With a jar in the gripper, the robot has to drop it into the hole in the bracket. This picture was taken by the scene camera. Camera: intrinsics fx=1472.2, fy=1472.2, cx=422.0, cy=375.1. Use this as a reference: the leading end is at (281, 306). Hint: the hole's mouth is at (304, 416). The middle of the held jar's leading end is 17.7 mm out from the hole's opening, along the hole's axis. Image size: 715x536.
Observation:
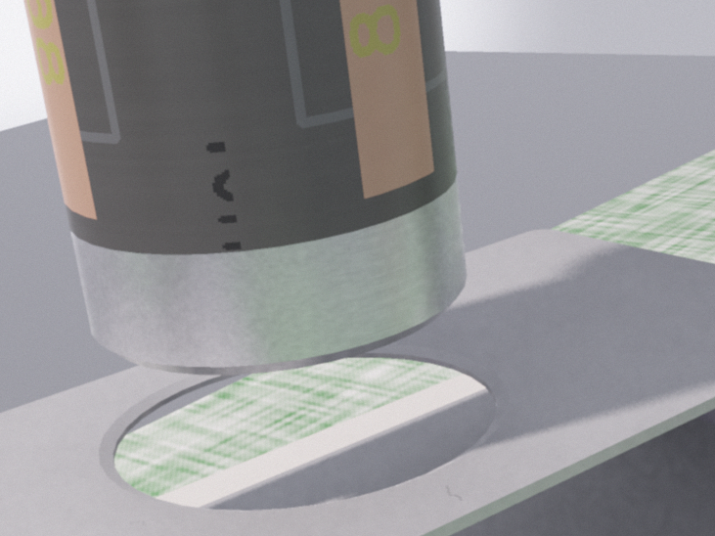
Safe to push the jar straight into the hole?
Yes. It's lined up and straight, so guide it straight in.
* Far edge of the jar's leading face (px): (274, 256)
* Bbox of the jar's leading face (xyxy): [107, 251, 453, 375]
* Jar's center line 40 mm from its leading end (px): (240, 34)
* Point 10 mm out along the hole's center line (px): (295, 355)
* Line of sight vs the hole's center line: 68 degrees
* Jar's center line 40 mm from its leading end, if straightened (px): (239, 33)
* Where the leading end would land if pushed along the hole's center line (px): (298, 416)
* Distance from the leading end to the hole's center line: 1.3 mm
